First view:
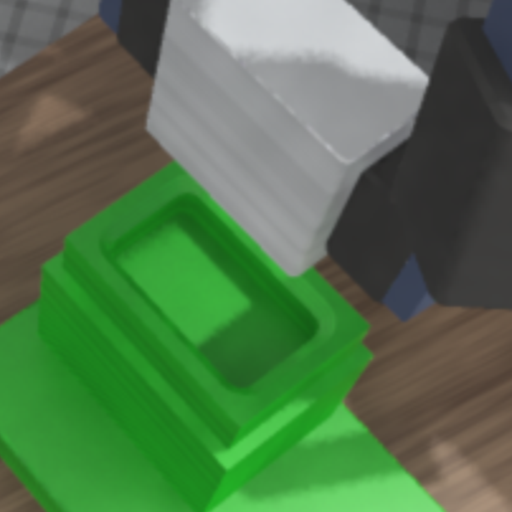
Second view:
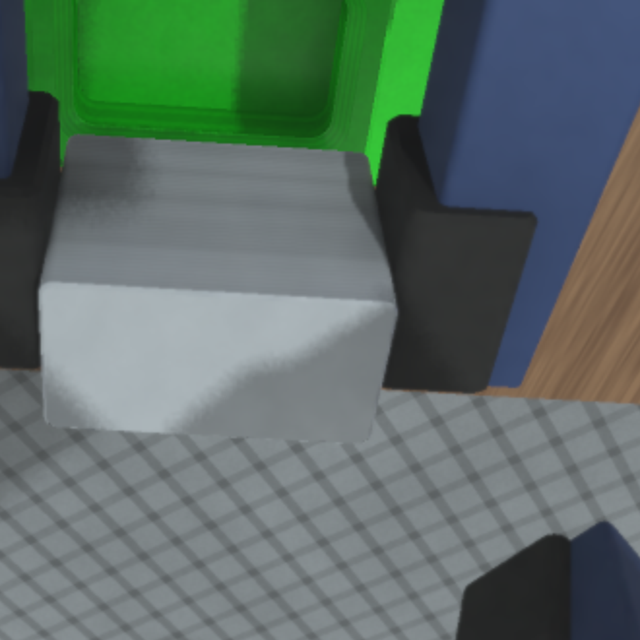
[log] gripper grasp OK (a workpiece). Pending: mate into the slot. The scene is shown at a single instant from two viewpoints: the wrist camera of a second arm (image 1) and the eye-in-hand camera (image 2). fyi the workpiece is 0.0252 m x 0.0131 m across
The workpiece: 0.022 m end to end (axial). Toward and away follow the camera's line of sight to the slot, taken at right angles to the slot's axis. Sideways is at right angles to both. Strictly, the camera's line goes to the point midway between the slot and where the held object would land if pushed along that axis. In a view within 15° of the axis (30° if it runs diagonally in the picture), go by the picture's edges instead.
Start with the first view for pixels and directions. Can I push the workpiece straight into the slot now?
Yes. It's lined up and straight, so slide it straight in.
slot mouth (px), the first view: (216, 281)
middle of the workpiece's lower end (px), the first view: (258, 171)
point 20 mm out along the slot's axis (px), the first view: (244, 201)
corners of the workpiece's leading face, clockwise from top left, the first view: (142, 127), (227, 68), (378, 216), (292, 280)
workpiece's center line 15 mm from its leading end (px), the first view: (288, 88)
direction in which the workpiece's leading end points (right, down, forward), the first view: [-0.01, 0.34, 0.94]
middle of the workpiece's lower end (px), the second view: (213, 212)
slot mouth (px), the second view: (206, 67)
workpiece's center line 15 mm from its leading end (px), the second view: (213, 312)
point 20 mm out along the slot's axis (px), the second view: (206, 161)
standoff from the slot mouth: 27.9 mm
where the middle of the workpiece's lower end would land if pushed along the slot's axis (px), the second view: (213, 73)
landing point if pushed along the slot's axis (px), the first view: (216, 287)
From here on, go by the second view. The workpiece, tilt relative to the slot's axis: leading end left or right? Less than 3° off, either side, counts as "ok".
ok
